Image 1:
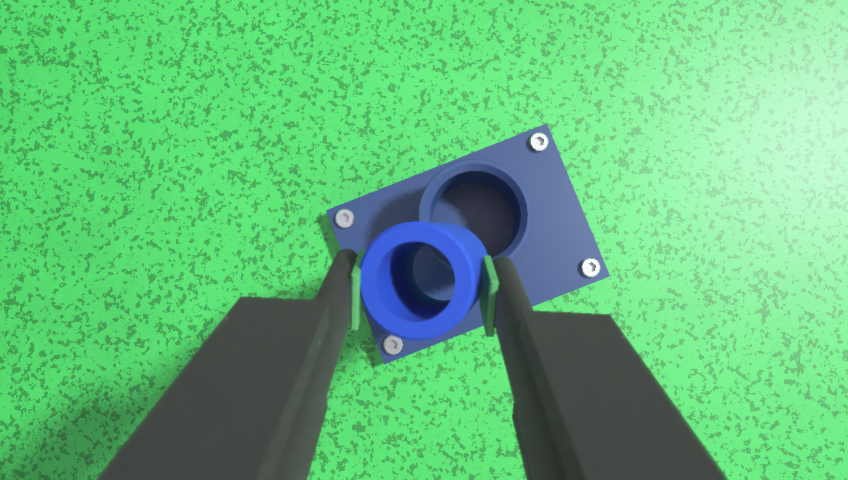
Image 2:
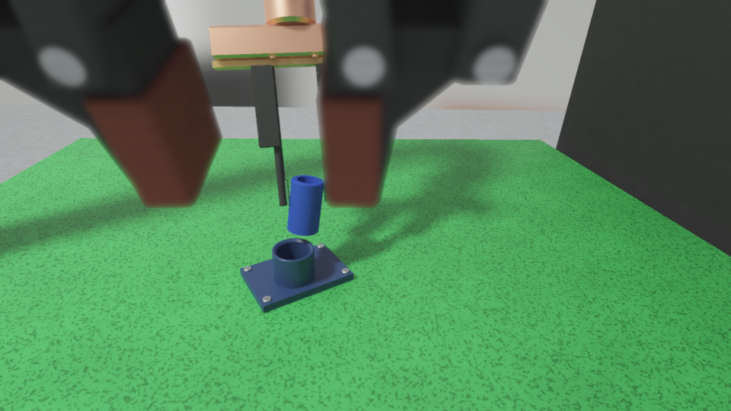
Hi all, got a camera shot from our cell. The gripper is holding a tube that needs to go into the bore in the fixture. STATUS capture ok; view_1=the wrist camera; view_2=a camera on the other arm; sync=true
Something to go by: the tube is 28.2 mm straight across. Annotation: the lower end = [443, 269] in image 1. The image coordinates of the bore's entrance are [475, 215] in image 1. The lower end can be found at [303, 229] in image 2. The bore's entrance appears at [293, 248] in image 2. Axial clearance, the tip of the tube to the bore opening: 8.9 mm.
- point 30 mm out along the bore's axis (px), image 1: [479, 203]
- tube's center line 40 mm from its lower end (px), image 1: [420, 279]
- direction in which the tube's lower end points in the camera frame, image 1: [0.17, -0.02, 0.98]
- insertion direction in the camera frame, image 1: [0.04, 0.07, 1.00]
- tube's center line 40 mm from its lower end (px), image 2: [307, 187]
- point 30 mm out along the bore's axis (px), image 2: [291, 218]
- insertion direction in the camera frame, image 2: [-0.04, 0.89, 0.46]
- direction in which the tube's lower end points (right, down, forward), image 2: [-0.15, 0.93, 0.34]
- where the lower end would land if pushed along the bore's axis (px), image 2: [303, 237]
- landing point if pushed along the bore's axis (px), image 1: [443, 269]
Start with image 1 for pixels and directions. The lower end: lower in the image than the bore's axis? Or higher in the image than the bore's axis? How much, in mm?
lower, 17 mm
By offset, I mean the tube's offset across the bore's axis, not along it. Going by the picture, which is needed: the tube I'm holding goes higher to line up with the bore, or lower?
higher
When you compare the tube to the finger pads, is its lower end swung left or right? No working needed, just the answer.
right
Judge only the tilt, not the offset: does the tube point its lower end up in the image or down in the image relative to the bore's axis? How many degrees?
up, 5.3°
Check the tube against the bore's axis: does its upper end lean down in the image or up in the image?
down
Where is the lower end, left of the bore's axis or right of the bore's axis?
left
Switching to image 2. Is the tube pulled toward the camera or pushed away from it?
pushed
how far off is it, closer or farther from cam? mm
farther, 18 mm
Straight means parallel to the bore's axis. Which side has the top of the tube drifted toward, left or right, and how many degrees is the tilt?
Right, 7.4°
